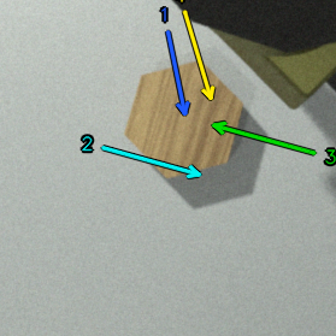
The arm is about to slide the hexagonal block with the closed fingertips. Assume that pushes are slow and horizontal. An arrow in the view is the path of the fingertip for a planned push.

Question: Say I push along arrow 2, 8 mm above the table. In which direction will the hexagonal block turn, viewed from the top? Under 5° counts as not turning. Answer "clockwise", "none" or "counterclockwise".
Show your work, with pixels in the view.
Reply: The push goes from (103, 147) to (198, 174).
In the view, it goes mostly right.
The center of mass is at (185, 119).
The push's line passes below the center of mass.
Pushing right, below the center of mass, turns it counterclockwise.
Answer: counterclockwise
